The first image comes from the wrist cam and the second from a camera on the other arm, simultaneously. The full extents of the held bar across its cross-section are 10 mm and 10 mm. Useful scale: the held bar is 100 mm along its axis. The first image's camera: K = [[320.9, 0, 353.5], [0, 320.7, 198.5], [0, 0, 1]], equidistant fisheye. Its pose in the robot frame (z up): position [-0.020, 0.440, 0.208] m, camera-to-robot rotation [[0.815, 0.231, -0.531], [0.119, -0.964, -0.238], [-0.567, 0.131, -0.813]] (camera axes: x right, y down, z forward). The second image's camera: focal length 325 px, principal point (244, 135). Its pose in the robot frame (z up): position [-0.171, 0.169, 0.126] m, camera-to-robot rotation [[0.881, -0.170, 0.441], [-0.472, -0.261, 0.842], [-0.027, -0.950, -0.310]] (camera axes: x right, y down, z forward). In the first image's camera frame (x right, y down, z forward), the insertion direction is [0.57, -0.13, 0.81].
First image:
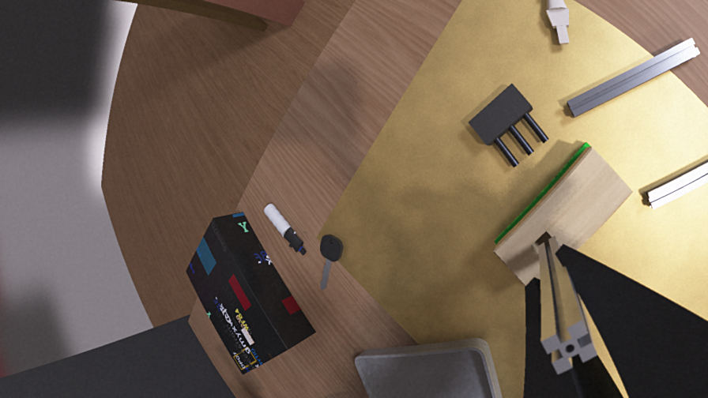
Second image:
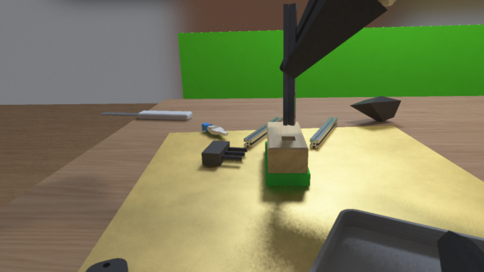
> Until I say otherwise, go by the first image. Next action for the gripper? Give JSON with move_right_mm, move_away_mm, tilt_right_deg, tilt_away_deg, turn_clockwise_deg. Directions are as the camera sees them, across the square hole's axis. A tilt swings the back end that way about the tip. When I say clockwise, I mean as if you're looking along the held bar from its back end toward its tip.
{"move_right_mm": -3.1, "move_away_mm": 1.8, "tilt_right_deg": -4, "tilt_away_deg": 4, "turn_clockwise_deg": -12}
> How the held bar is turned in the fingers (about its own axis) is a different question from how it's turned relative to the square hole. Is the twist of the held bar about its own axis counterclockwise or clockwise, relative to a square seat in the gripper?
Clockwise
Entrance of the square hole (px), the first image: (545, 246)
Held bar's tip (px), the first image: (551, 249)
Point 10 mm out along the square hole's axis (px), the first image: (545, 251)
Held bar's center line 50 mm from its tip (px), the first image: (558, 279)
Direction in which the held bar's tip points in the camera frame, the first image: [0.52, -0.07, 0.85]
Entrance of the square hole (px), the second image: (288, 138)
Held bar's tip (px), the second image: (289, 124)
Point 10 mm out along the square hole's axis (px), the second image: (288, 127)
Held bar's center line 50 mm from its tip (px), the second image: (289, 66)
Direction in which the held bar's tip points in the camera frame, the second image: [0.02, 0.97, 0.23]
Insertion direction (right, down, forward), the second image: [0.03, 0.95, 0.31]
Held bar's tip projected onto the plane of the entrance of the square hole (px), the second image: (289, 137)
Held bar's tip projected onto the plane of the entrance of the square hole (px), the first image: (551, 243)
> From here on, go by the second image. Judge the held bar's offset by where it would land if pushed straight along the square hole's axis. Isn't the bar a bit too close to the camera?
No
